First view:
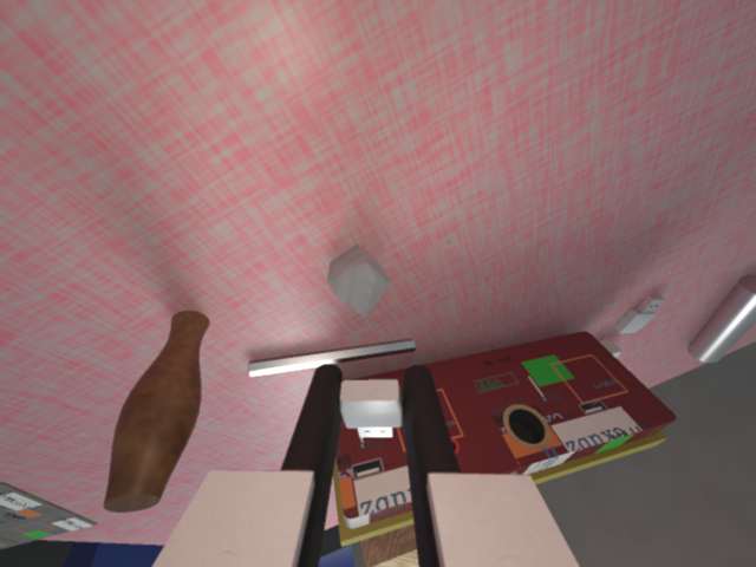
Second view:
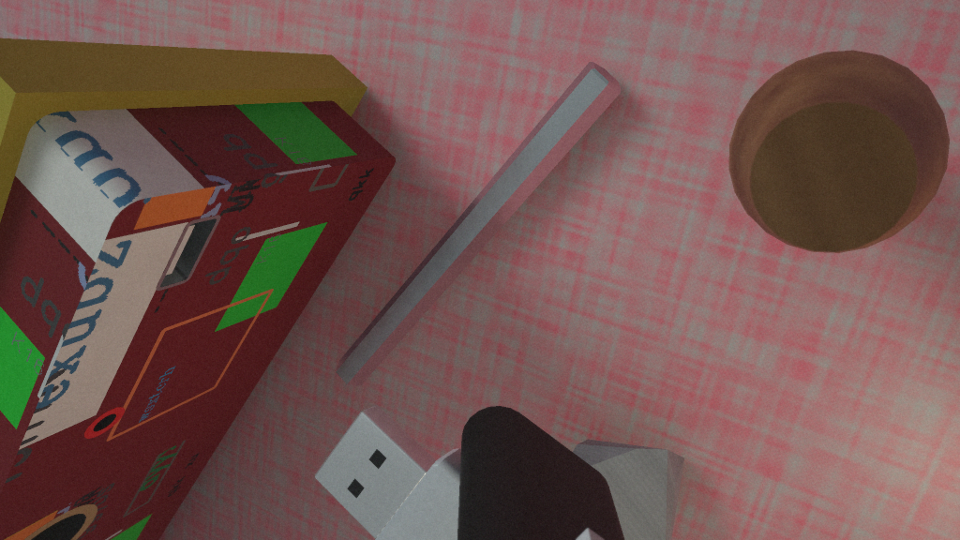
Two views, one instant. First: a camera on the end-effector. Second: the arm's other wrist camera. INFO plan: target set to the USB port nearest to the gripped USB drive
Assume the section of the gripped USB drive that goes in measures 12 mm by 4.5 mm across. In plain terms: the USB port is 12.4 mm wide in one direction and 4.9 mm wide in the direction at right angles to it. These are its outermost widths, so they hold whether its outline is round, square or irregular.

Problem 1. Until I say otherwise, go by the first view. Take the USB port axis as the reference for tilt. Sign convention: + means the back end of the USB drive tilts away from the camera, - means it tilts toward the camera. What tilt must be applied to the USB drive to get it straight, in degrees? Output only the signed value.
+4
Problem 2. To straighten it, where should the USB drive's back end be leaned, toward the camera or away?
It should be leaned away from the camera.
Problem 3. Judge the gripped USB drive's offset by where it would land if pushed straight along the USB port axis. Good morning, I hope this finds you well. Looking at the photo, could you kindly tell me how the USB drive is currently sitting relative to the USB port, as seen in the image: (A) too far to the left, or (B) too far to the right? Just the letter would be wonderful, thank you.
B
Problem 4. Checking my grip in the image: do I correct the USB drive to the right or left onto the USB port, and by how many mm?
Left, 3.1 mm
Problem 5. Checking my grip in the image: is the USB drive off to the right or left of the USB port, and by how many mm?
Right, 3.1 mm
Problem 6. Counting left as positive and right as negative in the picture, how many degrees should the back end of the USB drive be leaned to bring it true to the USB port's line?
-4°
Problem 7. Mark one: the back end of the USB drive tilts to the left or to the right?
left
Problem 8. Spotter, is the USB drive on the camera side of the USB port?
No
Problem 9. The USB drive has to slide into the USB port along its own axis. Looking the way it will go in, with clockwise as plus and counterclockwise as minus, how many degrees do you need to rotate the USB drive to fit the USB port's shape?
-14°
